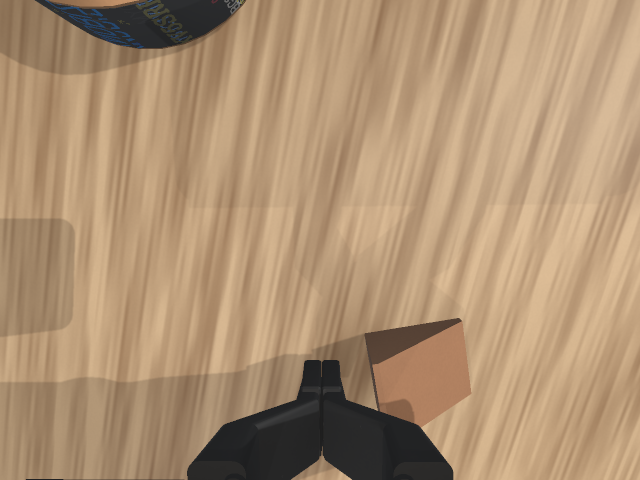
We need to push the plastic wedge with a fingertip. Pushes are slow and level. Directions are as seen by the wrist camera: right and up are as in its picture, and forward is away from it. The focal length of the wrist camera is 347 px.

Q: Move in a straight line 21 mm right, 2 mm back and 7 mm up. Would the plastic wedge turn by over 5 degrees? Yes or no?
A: Yes
